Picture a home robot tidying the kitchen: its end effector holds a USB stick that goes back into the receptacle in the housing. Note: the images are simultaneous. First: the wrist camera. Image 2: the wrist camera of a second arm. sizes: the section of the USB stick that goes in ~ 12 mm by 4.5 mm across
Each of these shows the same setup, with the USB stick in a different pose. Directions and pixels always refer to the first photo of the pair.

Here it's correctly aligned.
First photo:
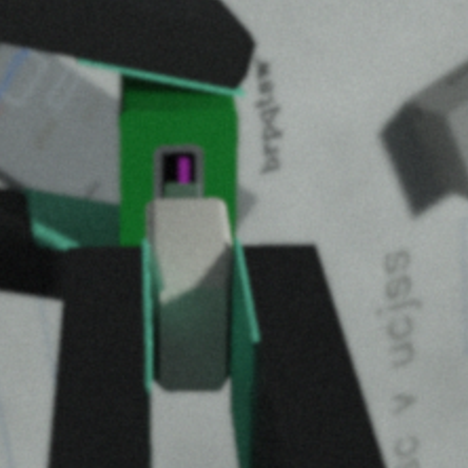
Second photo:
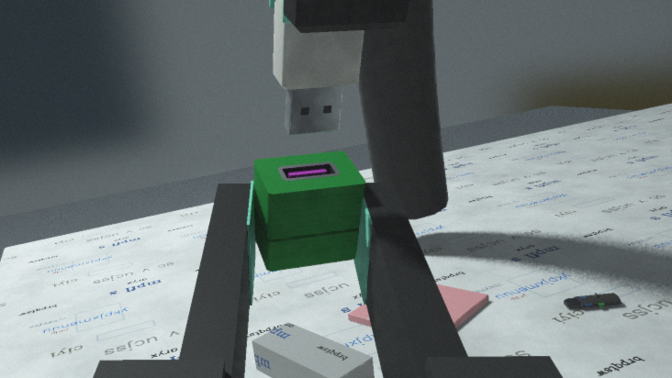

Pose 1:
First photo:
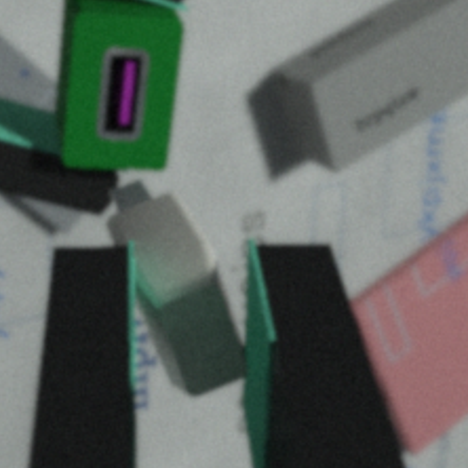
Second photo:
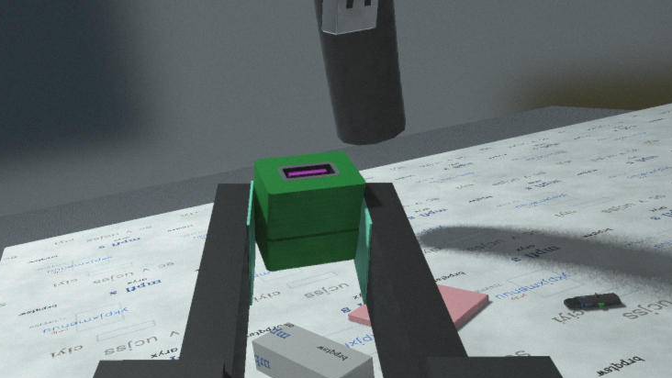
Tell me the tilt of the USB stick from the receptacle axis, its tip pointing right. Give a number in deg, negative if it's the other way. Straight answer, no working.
-6
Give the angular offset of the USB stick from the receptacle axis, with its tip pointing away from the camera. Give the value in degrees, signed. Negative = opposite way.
-2
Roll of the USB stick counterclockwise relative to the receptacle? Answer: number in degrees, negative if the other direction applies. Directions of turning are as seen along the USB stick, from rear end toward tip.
24
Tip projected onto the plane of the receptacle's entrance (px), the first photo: (114, 135)

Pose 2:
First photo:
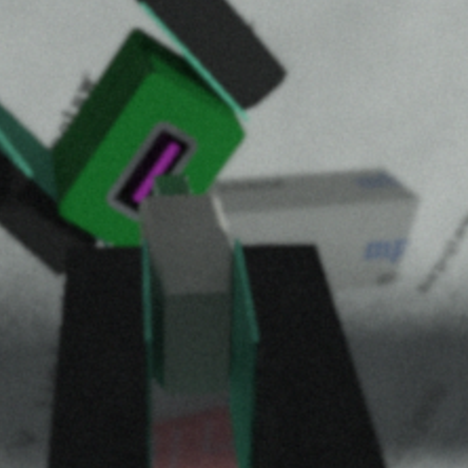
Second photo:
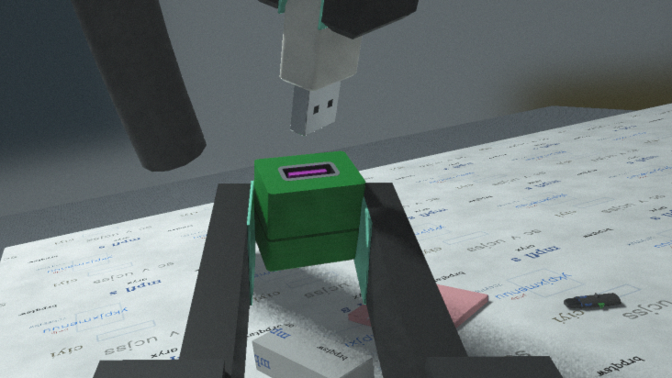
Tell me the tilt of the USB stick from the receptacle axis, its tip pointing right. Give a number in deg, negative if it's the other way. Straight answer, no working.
2
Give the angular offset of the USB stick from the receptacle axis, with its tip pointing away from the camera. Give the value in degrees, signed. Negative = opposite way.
-2
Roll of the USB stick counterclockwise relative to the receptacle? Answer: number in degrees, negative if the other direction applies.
35
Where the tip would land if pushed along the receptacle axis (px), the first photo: (159, 184)

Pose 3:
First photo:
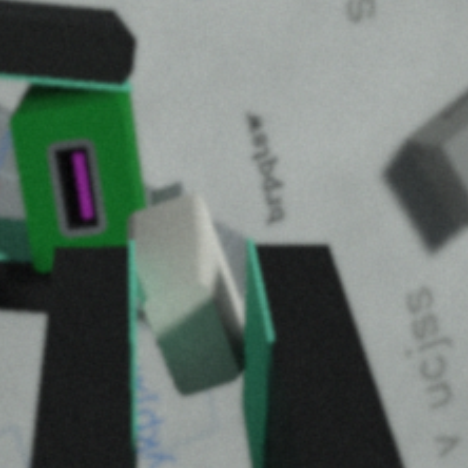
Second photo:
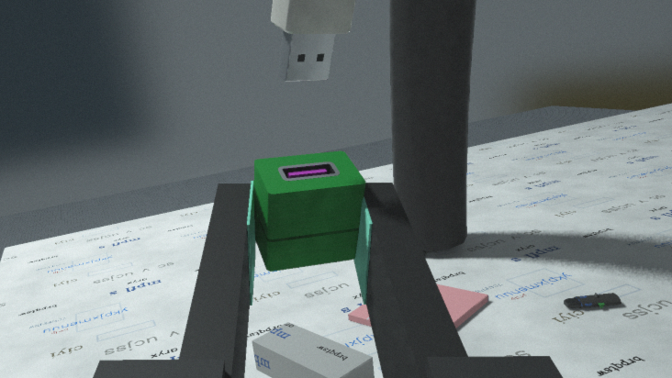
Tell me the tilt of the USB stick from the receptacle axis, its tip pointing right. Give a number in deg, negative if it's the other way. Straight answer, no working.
-3
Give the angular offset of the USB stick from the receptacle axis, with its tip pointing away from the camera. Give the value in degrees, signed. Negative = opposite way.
-5
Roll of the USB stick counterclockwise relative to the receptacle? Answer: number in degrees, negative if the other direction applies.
12
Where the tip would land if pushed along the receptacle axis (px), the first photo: (181, 188)

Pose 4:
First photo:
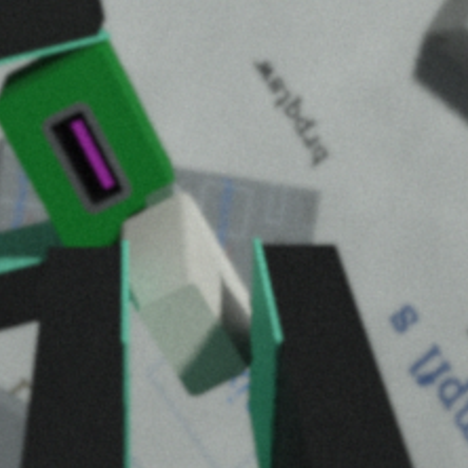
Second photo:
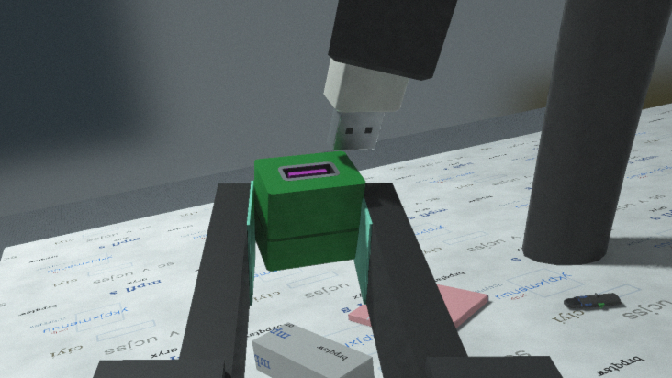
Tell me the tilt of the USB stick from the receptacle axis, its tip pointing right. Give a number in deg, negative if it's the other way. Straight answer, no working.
1
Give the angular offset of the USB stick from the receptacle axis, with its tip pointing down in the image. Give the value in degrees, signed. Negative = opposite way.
-7
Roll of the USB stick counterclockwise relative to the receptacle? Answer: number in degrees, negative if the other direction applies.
3
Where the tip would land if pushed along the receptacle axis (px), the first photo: (180, 221)

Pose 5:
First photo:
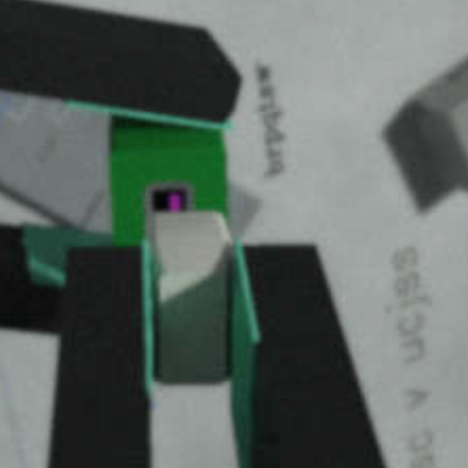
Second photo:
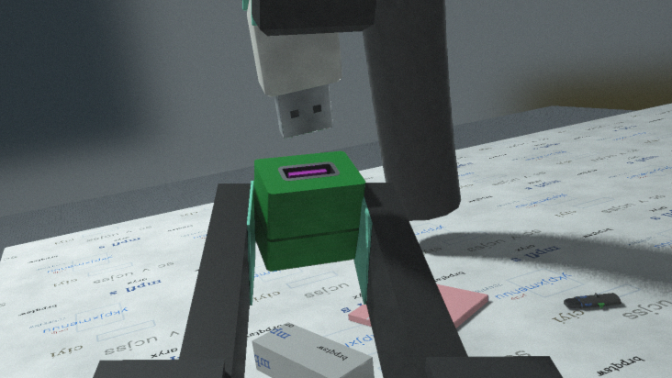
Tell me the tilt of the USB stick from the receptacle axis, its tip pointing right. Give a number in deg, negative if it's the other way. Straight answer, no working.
-1
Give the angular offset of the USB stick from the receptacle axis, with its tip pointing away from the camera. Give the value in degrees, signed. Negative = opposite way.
10
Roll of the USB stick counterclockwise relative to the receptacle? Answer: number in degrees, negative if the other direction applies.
-2
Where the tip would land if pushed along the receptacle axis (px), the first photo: (178, 223)
